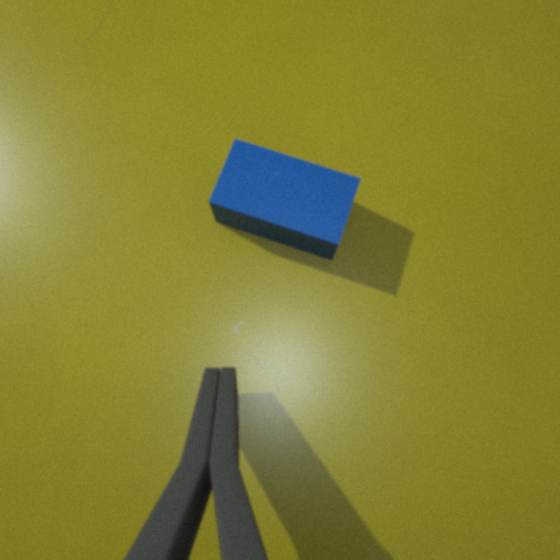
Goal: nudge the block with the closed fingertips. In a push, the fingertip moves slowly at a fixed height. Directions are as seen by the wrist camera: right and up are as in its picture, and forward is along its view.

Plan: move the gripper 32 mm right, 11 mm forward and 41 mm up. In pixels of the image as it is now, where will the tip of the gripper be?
[333, 235]

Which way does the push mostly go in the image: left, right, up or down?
up

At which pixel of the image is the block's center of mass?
[284, 201]

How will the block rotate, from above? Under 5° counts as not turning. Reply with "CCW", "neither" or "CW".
CCW
